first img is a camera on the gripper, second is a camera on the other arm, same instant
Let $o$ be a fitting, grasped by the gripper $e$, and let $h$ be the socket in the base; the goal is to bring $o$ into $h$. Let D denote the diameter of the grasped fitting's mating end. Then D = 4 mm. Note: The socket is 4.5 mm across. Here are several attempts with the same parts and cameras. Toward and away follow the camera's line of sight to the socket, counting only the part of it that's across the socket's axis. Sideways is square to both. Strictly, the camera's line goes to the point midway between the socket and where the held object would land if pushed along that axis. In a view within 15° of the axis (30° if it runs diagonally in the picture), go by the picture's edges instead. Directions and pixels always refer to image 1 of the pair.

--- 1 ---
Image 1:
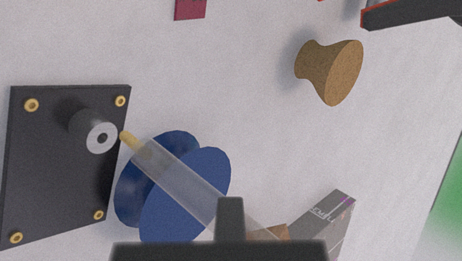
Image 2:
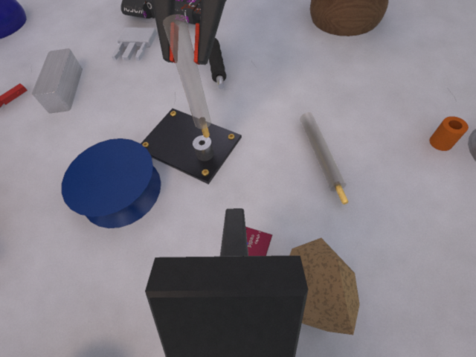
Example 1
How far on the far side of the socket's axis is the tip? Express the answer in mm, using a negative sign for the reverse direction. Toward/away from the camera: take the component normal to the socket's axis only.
-3.4

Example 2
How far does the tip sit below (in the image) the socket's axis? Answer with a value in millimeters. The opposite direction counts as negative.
-5.4

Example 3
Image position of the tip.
(123, 134)

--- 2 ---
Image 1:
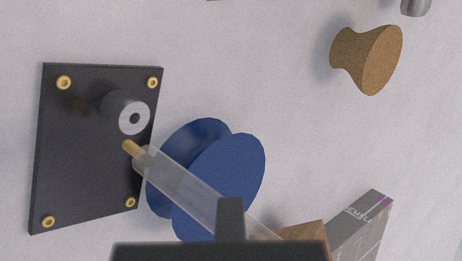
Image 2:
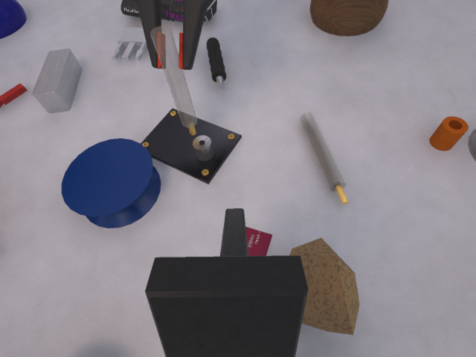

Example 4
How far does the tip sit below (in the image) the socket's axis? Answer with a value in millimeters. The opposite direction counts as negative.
9.0

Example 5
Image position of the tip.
(126, 143)

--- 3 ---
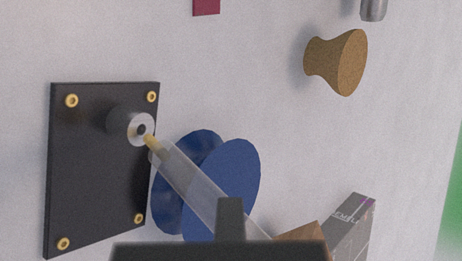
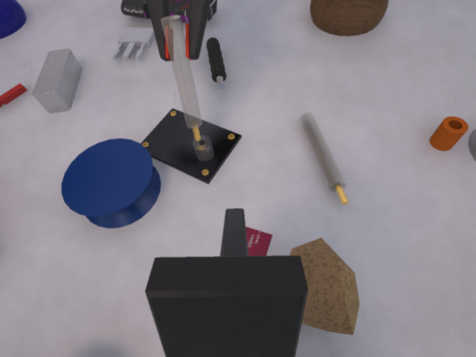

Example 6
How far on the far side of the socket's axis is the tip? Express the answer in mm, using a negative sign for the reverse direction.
1.4

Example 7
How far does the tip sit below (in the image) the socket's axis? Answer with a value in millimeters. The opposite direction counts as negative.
1.8

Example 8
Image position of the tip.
(147, 137)

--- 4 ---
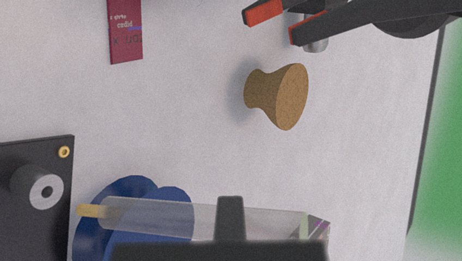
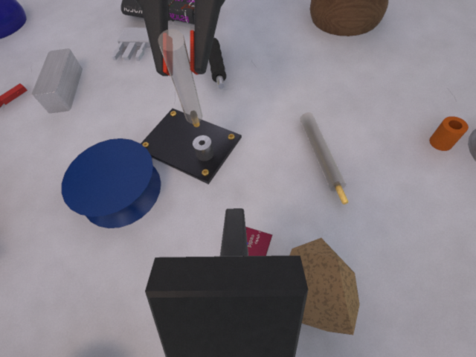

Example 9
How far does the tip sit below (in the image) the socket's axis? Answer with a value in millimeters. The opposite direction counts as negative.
0.0

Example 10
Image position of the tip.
(79, 209)
